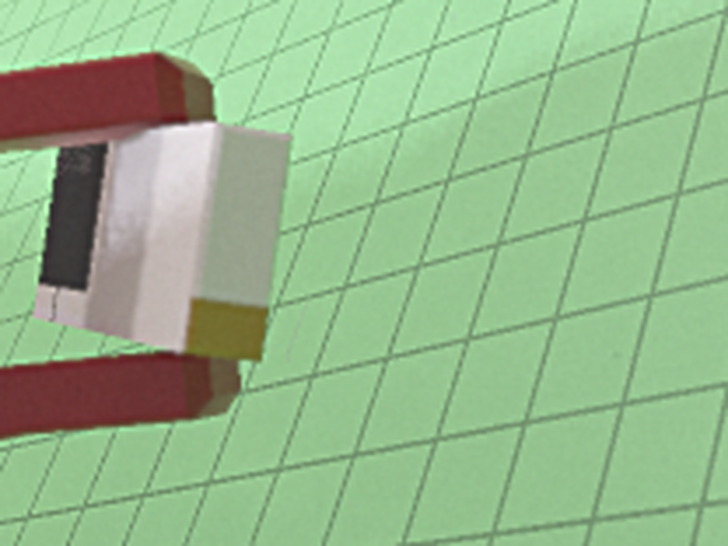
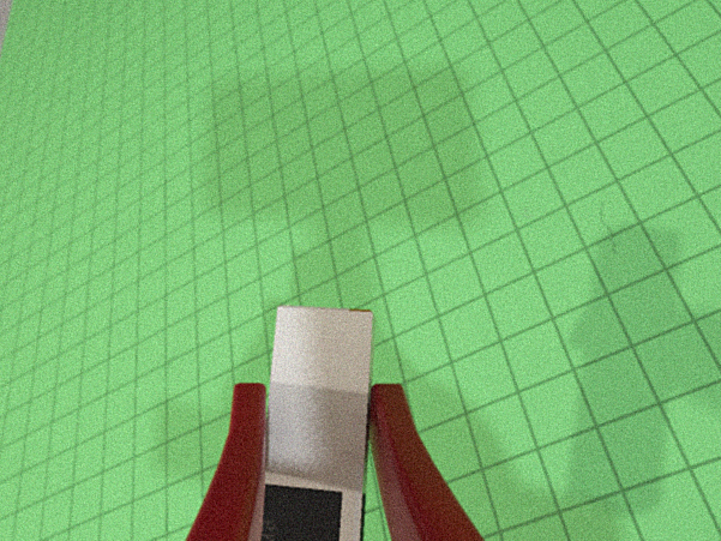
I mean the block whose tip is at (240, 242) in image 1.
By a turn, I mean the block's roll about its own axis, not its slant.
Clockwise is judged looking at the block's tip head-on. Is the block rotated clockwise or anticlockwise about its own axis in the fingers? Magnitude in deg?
clockwise, 12°
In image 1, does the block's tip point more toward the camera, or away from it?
toward
